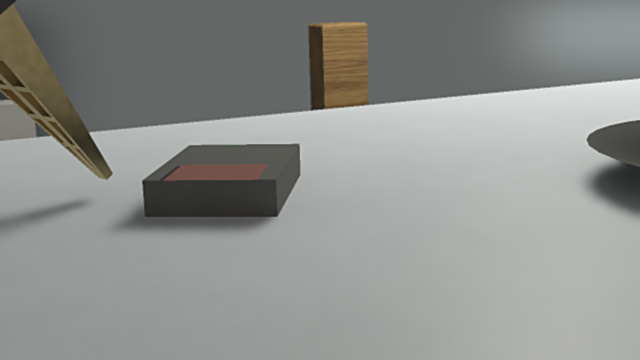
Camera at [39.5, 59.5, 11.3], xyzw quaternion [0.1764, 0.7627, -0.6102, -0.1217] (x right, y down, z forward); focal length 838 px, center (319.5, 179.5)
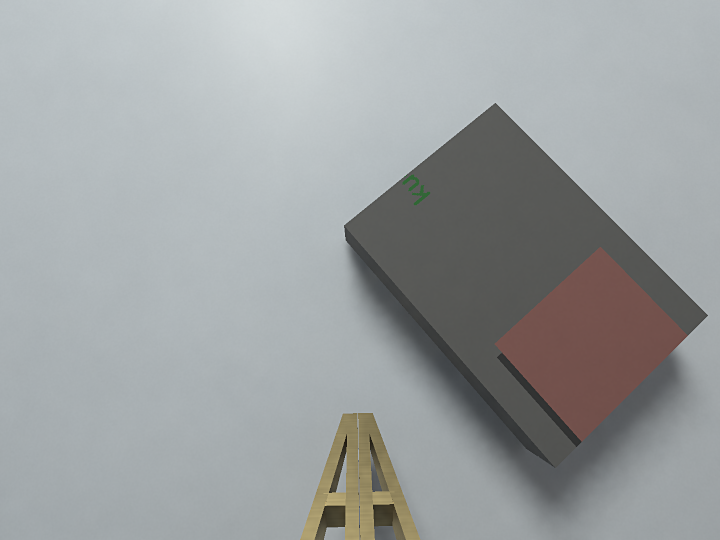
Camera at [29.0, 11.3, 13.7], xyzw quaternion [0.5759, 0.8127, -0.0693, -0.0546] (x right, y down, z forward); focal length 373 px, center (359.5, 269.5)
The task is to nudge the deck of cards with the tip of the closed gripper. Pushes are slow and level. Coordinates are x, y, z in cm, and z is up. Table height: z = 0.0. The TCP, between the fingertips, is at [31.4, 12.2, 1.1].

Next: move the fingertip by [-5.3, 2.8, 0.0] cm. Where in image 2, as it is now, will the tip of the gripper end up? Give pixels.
[487, 292]

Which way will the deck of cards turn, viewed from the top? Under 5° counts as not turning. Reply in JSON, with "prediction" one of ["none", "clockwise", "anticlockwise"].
{"prediction": "none"}
